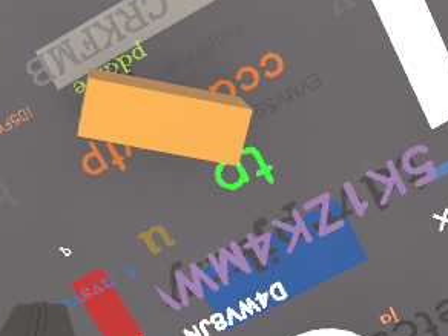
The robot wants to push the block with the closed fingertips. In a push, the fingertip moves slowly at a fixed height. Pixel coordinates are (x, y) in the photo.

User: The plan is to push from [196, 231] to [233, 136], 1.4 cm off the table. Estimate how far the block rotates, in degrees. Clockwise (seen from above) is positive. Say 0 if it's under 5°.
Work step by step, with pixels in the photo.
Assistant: In the photo, it goes mostly up.
The center of mass is at [161, 115].
The push's line passes right of the center of mass.
Pushing up, right of the center of mass, turns it counterclockwise.
Answer: -16
